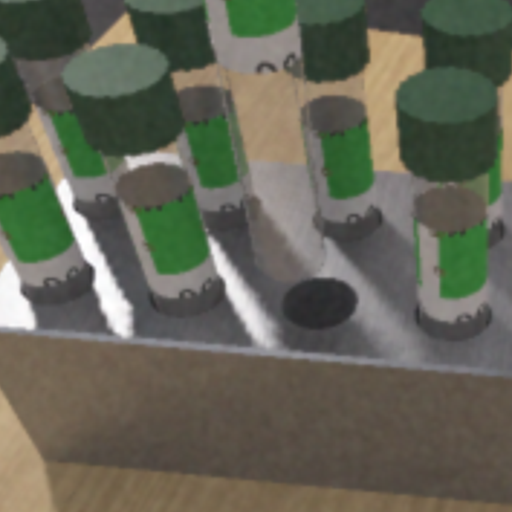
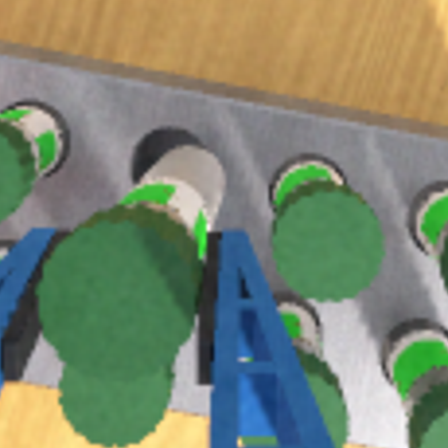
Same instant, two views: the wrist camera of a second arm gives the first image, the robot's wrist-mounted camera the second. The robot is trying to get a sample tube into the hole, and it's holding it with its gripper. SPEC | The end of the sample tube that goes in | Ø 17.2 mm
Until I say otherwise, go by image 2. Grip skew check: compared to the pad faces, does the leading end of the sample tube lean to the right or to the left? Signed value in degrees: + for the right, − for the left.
2
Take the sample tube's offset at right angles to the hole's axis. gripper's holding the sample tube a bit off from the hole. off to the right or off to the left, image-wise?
to the right
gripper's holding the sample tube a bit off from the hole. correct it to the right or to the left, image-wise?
to the left
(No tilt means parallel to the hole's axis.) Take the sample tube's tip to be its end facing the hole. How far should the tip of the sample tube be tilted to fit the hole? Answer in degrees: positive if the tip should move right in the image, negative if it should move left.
-2°
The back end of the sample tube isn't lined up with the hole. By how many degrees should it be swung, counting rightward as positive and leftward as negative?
+2°
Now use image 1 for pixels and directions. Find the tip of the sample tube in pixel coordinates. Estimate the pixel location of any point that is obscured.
[291, 260]
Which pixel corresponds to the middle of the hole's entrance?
[320, 302]
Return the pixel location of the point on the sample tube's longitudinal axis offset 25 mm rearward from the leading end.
[278, 176]
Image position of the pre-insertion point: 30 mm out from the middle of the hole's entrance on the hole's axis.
[302, 207]
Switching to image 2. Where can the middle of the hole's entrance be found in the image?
[169, 167]
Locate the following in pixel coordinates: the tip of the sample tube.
[189, 182]
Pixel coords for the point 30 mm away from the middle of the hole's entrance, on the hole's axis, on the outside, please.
[160, 186]
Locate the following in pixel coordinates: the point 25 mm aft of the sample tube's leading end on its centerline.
[178, 199]
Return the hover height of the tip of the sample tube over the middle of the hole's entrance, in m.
0.0127
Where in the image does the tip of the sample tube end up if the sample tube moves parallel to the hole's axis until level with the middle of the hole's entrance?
[191, 174]
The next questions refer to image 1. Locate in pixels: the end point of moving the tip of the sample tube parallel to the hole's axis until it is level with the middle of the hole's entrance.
[299, 298]
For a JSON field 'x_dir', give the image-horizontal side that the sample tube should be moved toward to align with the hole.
right
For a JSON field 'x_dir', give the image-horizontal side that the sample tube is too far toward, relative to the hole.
left
